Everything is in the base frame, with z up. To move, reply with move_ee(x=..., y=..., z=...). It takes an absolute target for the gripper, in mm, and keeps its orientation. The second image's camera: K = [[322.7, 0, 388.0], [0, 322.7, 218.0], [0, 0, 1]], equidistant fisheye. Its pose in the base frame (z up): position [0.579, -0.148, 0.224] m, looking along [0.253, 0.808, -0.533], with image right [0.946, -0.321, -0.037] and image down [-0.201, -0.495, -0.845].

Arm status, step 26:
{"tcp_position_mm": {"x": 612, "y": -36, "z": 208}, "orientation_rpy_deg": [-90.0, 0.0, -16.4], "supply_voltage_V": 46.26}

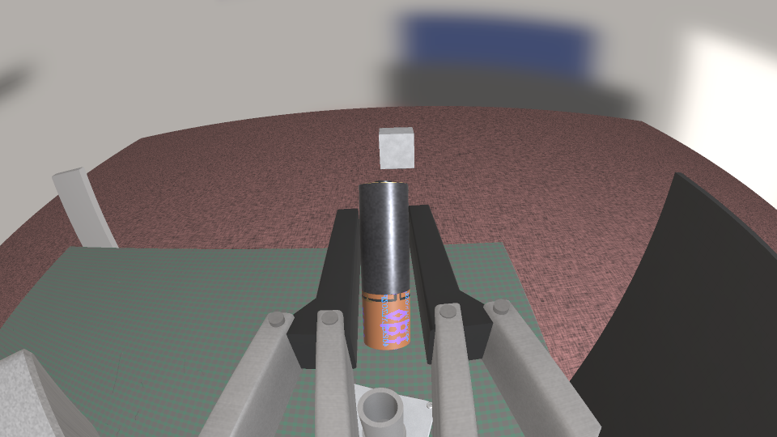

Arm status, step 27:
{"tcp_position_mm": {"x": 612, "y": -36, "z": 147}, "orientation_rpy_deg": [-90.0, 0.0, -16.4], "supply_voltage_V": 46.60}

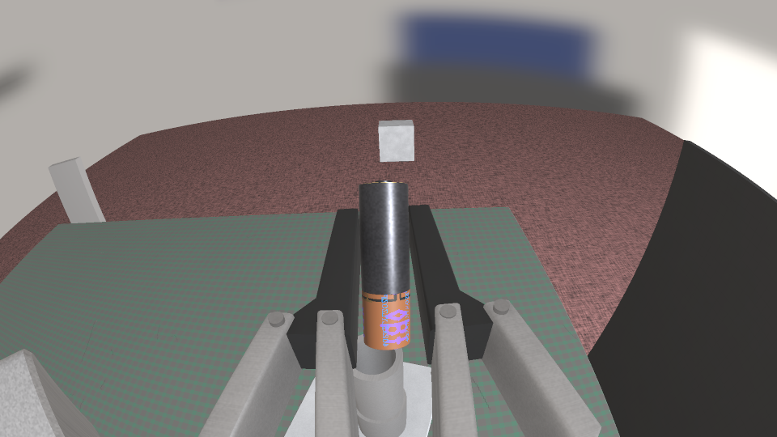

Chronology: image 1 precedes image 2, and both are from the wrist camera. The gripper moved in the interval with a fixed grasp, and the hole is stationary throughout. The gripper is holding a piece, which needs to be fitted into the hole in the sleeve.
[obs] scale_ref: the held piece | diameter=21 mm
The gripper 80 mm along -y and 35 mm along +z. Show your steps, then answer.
Now at {"x": 612, "y": -36, "z": 147}
Move by {"x": 0, "y": -80, "z": 35}
x: 612 + 0 = 612
y: -36 - 80 = -116
z: 147 + 35 = 182
Answer: move_ee(x=612, y=-116, z=182)
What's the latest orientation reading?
[-90.0, 0.0, -16.4]
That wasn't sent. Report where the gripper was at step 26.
{"x": 612, "y": -36, "z": 208}
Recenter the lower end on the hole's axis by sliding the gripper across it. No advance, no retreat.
move_ee(x=605, y=-34, z=147)
